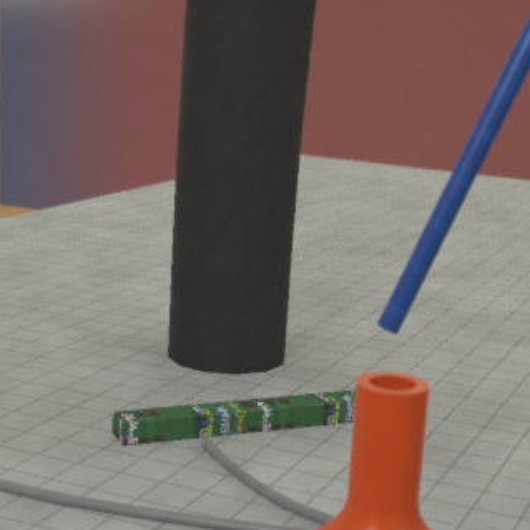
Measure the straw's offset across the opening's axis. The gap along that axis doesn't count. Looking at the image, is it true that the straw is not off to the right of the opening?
Yes
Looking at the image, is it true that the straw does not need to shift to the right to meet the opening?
No
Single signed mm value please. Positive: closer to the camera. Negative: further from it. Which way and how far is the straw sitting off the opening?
-10
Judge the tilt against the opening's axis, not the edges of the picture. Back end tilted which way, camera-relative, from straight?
Away from the camera.
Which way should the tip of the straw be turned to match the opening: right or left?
Right
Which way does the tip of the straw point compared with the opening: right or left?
Left
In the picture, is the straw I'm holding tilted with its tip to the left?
Yes
